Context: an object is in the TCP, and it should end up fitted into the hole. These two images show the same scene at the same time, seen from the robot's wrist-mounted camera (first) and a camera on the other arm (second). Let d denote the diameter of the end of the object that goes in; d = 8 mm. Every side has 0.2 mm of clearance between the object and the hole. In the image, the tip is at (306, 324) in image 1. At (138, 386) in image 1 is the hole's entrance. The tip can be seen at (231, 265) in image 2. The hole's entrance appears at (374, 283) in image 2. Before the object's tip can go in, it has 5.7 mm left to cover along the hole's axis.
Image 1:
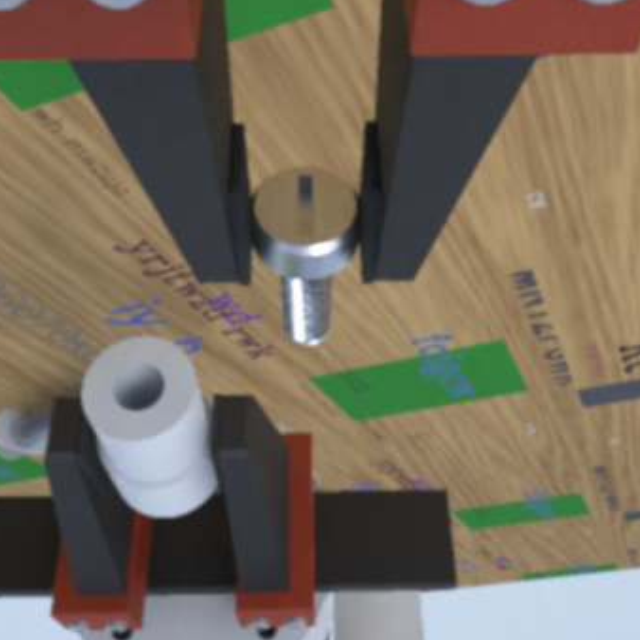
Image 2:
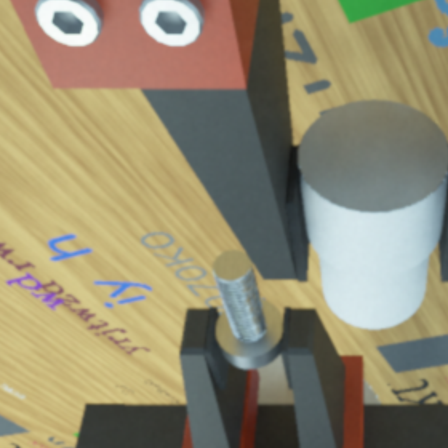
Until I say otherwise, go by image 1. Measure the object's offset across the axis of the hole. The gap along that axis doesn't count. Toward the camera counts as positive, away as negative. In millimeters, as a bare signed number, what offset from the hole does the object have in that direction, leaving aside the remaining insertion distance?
-1

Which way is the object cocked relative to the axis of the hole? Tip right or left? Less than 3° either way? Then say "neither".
neither

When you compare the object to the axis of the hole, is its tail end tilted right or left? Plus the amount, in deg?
right, 1°

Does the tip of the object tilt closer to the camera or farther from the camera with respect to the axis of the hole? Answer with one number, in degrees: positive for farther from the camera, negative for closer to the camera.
-1

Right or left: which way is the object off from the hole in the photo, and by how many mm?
Right, 29 mm
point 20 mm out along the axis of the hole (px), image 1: (114, 327)
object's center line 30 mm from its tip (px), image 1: (305, 214)
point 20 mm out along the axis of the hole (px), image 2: (374, 335)
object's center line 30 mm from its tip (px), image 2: (252, 336)
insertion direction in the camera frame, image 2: [0.00, -0.56, -0.83]
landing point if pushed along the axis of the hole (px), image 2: (226, 248)
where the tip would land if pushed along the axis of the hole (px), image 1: (307, 341)

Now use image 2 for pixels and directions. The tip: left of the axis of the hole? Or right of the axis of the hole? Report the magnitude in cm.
left, 2.6 cm

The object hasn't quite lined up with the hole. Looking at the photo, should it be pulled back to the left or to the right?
It should be pulled back to the right.
